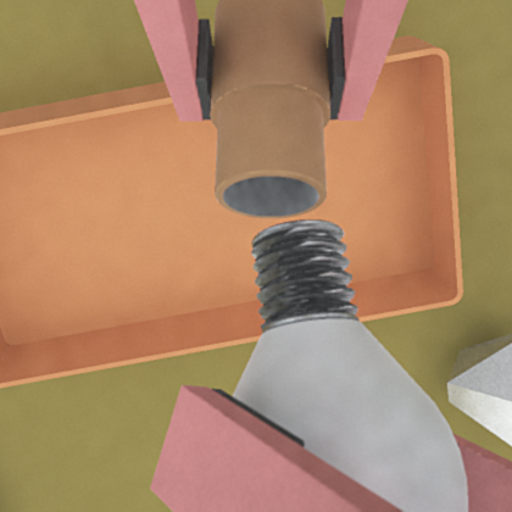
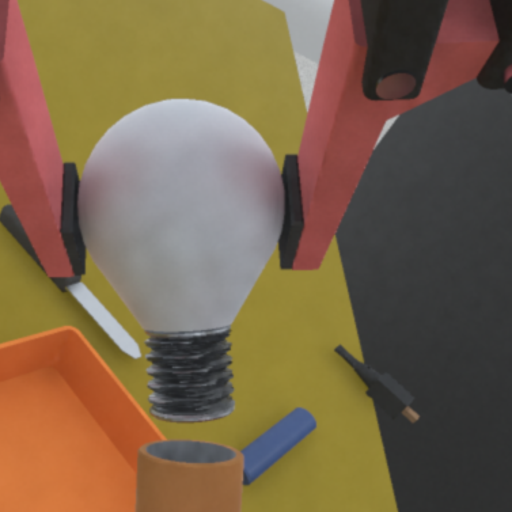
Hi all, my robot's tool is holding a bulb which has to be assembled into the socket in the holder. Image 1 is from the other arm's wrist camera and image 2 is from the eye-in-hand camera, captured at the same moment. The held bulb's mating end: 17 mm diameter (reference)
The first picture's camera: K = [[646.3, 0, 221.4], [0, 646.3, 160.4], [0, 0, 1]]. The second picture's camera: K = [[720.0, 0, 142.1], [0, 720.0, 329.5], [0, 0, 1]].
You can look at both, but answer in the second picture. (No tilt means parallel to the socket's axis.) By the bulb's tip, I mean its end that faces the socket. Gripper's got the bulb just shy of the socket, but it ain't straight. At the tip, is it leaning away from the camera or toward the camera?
Away
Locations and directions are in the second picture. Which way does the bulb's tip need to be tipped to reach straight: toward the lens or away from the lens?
Toward the lens, by 4°.
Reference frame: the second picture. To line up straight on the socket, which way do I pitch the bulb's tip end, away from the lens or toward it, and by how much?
Toward the lens, 4°
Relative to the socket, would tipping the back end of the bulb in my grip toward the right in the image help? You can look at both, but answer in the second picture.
Yes
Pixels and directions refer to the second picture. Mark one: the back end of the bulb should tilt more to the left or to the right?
right
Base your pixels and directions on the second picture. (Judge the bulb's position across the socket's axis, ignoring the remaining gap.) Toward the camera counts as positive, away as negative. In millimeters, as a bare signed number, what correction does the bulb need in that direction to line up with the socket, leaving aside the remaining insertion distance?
-5.9
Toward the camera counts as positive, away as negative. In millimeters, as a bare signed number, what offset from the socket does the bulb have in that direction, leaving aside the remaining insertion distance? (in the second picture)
5.9
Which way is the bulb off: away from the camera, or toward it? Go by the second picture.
toward
